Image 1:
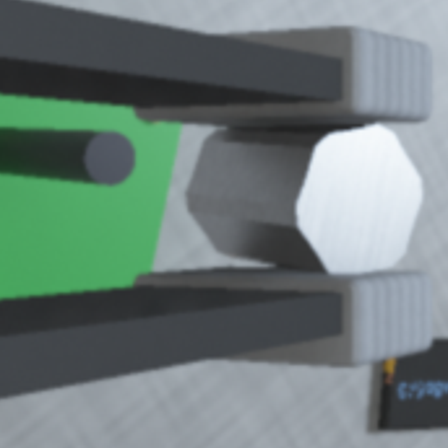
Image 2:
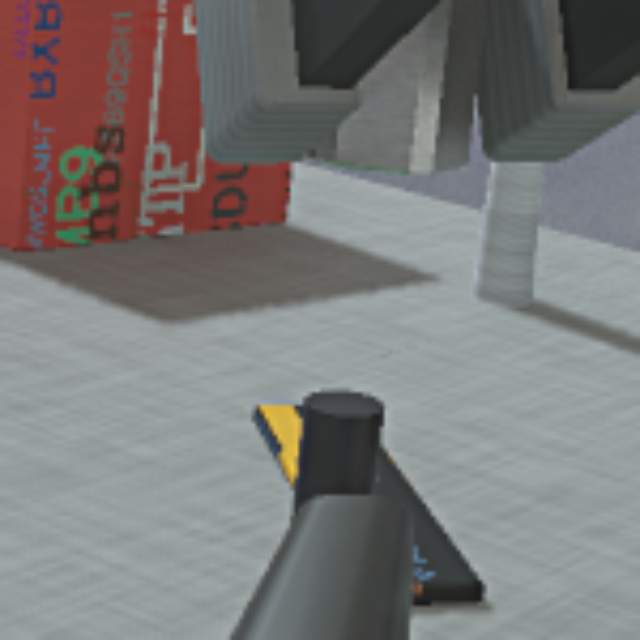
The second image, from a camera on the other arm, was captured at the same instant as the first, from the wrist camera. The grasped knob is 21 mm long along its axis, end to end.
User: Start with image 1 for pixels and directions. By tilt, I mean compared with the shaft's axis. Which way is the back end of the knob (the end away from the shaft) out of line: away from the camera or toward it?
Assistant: Away from the camera

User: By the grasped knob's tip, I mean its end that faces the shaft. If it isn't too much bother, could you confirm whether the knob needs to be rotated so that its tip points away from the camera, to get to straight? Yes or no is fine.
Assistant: Yes

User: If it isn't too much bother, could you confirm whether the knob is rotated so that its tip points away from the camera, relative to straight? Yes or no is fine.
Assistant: No

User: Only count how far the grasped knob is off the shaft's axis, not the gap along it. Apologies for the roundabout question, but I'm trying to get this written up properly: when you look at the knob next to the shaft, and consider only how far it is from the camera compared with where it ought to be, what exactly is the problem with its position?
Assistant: It's too far from the camera

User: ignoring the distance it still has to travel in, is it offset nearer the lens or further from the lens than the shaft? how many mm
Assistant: further from the lens, 7.3 mm

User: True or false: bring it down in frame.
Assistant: False

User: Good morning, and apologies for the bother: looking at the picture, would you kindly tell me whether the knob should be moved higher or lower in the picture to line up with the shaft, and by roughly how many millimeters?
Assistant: Higher, by 2.2 mm

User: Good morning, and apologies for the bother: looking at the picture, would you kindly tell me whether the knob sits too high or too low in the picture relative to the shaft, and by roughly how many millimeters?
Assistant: Too low, by 2.2 mm
